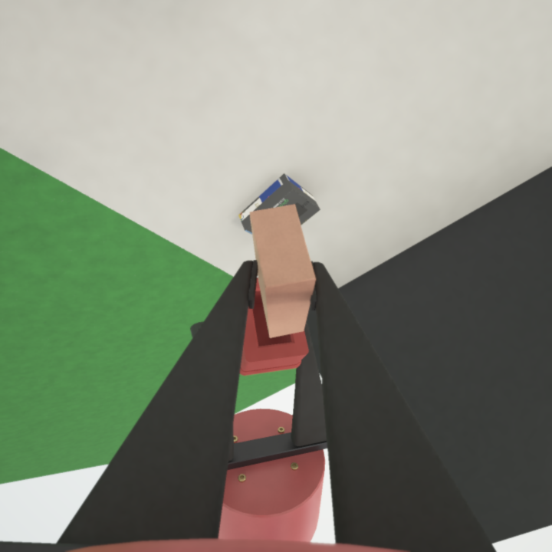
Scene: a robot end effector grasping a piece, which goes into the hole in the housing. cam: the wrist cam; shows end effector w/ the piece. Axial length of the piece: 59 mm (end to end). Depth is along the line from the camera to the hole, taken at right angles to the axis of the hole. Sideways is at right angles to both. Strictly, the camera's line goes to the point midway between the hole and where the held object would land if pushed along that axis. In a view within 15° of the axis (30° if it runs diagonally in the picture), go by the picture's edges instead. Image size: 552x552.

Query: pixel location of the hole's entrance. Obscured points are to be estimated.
(270, 315)
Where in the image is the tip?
(280, 305)
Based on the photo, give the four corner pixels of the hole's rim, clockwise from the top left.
(249, 290), (281, 288), (292, 341), (258, 345)
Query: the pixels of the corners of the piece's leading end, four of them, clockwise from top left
(258, 281), (290, 275), (303, 331), (269, 338)
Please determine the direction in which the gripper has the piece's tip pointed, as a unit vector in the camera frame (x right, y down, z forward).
[0.01, 0.43, 0.90]
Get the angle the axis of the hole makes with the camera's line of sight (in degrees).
24 deg
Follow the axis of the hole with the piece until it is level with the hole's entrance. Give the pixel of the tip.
(272, 320)
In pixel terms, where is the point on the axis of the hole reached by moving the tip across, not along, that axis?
(278, 300)
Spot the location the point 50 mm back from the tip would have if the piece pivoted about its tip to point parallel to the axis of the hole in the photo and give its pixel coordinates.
(309, 250)
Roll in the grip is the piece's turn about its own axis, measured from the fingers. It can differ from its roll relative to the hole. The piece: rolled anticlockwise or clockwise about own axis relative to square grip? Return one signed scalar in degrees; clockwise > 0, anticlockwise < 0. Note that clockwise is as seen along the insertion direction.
-13
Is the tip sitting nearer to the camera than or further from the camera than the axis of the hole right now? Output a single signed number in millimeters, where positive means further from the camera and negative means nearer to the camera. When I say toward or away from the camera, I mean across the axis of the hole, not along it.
-2.0
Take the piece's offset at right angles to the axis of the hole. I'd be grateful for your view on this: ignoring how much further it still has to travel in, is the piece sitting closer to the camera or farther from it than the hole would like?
closer
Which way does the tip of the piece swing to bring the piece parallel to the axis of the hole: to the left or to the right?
Left
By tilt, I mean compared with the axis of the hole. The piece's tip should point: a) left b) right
a
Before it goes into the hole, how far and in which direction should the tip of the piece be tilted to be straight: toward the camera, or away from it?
8° toward the camera
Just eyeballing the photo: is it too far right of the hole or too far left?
It's too far right.
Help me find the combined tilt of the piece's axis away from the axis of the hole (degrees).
13 deg
